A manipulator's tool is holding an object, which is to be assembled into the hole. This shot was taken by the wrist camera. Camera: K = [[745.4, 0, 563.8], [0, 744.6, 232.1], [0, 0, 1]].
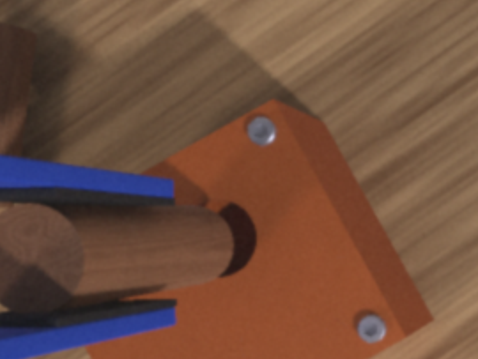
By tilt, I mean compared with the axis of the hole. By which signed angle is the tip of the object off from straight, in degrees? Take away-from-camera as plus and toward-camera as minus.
-2.0°

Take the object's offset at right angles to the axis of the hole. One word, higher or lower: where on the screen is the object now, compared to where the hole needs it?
lower

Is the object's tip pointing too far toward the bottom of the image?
No

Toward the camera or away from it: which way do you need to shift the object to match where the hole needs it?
Toward
